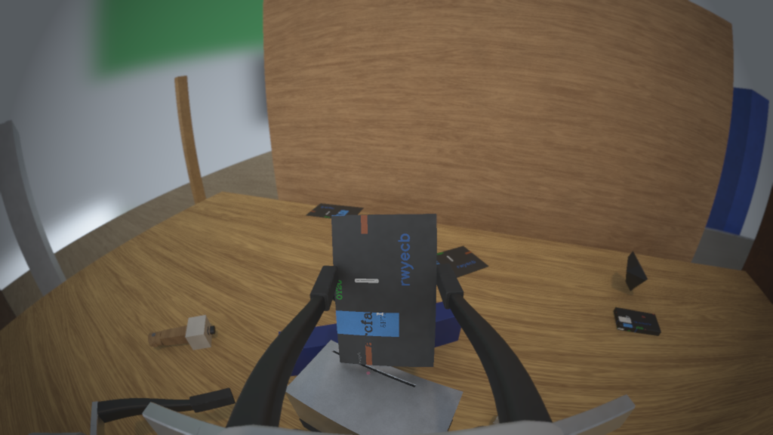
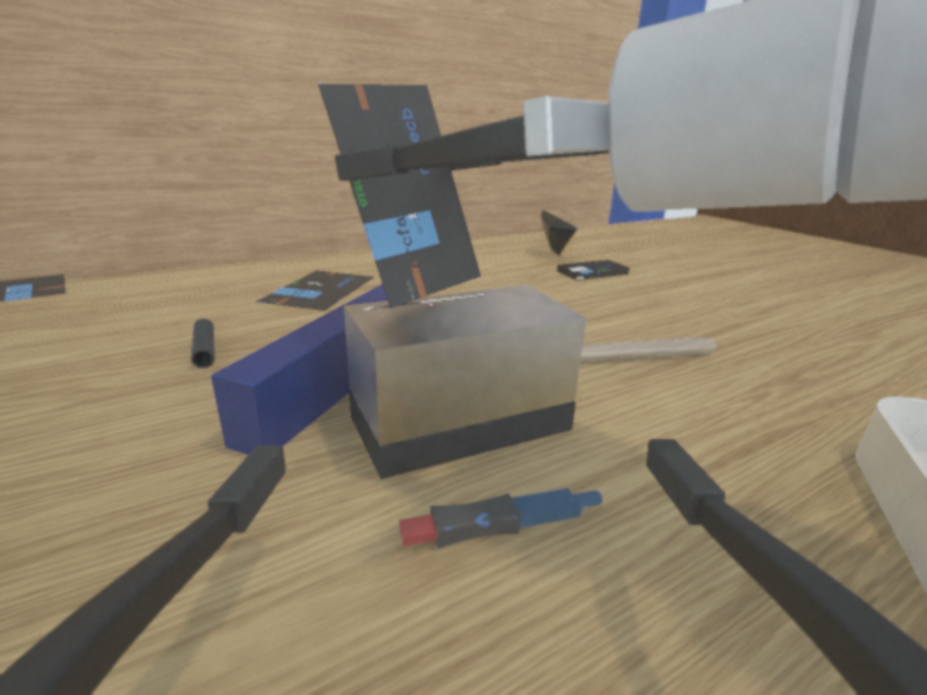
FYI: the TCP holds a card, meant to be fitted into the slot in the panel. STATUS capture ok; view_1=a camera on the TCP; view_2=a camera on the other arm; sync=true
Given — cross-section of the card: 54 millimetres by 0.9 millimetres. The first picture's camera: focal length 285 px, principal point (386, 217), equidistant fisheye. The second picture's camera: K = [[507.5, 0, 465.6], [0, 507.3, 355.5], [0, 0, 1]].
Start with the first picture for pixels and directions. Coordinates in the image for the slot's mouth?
(371, 368)
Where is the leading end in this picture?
(386, 365)
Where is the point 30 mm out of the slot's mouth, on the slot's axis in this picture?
(368, 335)
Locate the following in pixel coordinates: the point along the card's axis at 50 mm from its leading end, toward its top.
(384, 283)
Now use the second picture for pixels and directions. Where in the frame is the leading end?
(439, 291)
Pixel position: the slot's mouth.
(427, 301)
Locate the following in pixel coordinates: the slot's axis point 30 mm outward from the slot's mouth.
(427, 230)
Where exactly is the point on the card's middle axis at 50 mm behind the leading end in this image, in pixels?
(404, 175)
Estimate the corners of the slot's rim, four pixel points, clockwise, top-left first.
(365, 308), (482, 294), (483, 295), (366, 309)
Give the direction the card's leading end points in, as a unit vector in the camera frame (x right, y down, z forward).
[0.28, 0.94, 0.19]
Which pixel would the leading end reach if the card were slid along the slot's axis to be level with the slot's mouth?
(439, 296)
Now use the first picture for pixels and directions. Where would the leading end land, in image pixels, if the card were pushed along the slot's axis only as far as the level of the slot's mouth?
(386, 368)
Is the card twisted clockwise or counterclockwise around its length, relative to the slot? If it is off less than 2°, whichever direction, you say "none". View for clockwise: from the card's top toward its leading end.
counterclockwise
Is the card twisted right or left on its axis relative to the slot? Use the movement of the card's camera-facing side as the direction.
right
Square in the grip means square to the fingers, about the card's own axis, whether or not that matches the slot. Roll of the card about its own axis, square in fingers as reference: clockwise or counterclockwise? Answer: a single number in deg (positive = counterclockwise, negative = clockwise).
-7
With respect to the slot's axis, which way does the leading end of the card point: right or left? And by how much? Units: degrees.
left, 1°
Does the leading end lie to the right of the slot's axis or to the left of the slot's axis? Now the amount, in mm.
right, 8 mm
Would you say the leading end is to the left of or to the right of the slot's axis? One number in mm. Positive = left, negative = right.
-8
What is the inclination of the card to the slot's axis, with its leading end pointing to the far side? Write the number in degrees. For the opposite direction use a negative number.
-23
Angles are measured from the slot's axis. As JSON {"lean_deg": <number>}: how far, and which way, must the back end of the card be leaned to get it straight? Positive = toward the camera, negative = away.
{"lean_deg": 23}
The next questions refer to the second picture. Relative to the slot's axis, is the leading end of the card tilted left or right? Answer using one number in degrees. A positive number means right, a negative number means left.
17
